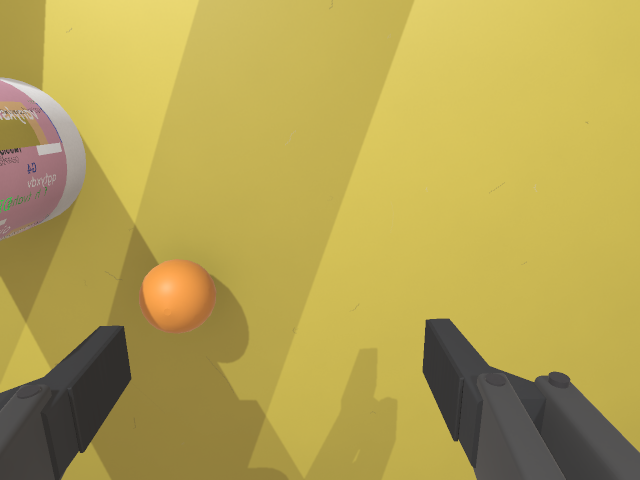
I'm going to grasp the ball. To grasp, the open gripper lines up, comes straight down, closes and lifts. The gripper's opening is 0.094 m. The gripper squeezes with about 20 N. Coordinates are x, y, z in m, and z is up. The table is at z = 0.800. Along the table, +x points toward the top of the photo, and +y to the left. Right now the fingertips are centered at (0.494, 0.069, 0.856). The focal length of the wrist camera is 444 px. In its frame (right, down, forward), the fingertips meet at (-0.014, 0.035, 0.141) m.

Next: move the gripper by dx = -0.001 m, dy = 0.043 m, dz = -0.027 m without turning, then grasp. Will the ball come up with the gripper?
No.
